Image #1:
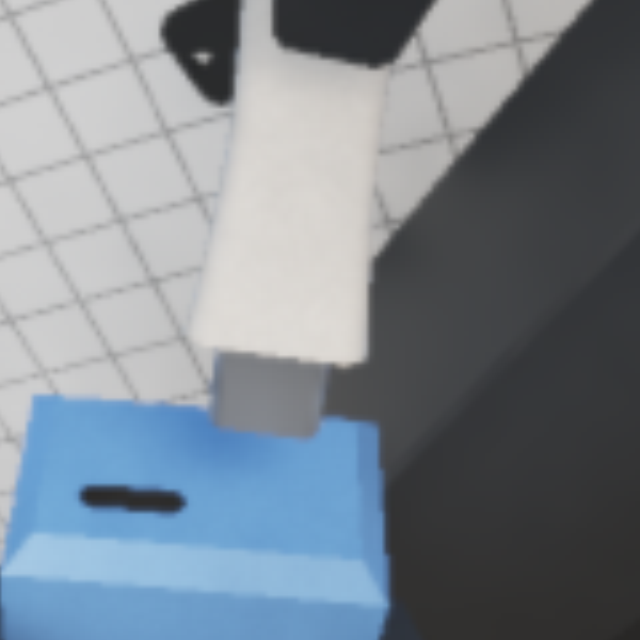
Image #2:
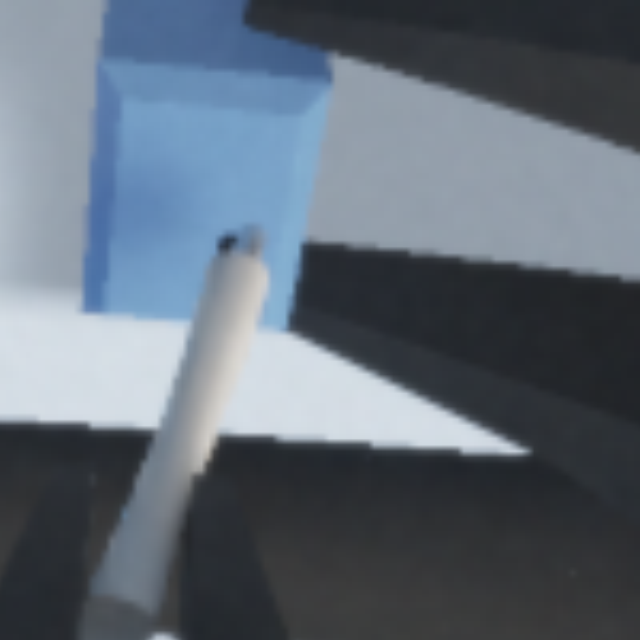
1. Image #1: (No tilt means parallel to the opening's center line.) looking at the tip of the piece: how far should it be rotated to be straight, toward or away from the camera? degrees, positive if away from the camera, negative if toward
+12°
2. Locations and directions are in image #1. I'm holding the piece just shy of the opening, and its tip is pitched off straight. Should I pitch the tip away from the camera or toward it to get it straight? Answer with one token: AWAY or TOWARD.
AWAY
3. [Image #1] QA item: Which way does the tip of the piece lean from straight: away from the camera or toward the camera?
The tip leans 12° toward the camera.
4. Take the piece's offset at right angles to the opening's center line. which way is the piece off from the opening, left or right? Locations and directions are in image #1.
right
